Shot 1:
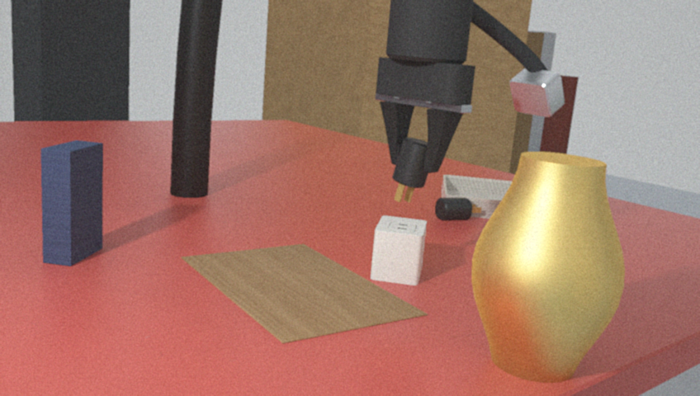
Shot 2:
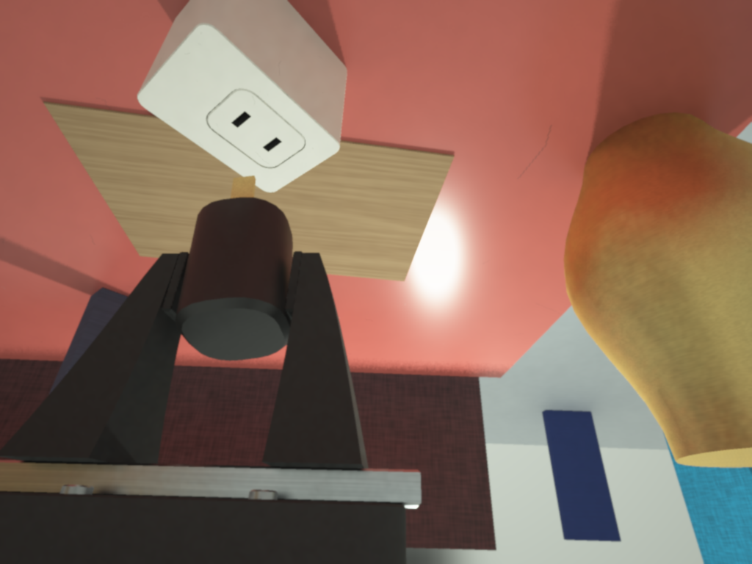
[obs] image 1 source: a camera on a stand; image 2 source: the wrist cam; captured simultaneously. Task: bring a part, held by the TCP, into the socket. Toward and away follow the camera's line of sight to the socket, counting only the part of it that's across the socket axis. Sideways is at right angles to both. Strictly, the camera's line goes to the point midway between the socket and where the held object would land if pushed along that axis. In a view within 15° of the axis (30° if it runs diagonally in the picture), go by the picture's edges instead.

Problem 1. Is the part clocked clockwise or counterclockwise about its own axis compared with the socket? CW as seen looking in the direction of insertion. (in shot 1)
Clockwise
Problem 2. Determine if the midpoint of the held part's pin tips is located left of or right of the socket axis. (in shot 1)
Left
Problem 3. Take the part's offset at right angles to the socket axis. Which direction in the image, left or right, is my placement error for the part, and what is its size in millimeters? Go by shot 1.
Left, 2.7 mm
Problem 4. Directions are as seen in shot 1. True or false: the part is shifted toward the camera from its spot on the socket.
True
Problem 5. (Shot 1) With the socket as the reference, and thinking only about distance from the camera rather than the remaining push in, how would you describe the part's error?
Closer to the camera than the target
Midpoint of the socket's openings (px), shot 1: (402, 226)
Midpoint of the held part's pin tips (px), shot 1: (402, 201)
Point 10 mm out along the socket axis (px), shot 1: (403, 215)
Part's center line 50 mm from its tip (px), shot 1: (420, 143)
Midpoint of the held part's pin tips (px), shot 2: (250, 194)
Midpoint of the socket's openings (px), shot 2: (257, 132)
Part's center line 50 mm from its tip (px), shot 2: (236, 329)
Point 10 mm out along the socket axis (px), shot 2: (251, 153)
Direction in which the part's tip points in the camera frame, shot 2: [-0.12, -0.78, 0.61]
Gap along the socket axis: 22.8 mm
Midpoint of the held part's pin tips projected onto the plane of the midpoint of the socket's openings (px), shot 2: (262, 143)
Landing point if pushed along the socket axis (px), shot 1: (399, 227)
